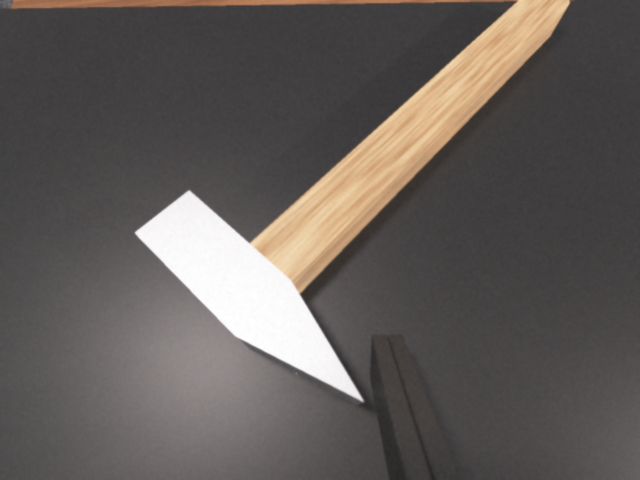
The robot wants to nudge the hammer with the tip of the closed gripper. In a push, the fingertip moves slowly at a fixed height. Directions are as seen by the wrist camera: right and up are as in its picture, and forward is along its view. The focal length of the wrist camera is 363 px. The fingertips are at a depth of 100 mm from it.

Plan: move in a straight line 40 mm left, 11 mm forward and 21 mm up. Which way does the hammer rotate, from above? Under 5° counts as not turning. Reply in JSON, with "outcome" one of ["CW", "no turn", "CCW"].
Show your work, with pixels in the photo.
The push goes from [385, 355] to [247, 274].
In the photo, it goes mostly left.
The center of mass is at [272, 259].
The push's line passes below the center of mass.
Pushing left, below the center of mass, turns it clockwise.
Answer: {"outcome": "CW"}
